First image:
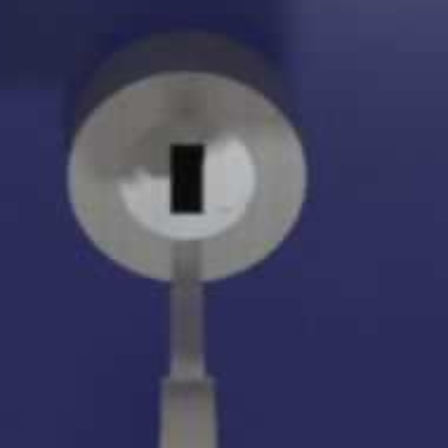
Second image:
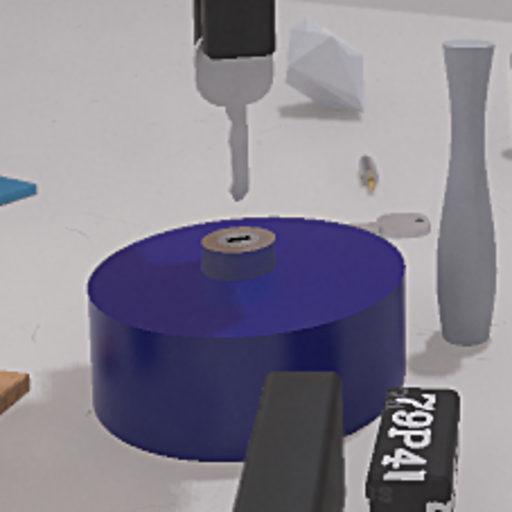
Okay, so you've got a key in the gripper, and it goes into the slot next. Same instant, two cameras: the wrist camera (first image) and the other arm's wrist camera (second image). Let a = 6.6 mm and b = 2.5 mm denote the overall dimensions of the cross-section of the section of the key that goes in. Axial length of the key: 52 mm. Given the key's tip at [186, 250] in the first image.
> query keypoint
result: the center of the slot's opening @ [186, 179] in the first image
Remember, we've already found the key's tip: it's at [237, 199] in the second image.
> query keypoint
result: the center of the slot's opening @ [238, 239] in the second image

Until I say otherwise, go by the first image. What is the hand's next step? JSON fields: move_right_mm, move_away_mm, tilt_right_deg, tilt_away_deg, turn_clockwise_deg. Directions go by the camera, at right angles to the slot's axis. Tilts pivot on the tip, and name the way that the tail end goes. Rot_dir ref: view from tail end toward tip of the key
{"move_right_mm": 0.0, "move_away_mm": 0.0, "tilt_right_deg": 0, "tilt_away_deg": 0, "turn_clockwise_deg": 0}
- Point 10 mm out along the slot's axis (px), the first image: [186, 235]
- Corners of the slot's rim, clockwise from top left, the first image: [169, 144], [204, 144], [204, 214], [169, 214]
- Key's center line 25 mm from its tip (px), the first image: [187, 427]
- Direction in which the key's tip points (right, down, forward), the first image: [0.00, -0.34, 0.94]
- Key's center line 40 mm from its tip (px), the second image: [234, 69]
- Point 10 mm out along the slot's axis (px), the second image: [237, 207]
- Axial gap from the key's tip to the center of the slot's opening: 12.4 mm
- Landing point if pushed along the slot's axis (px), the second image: [238, 239]
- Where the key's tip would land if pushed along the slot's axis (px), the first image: [186, 179]
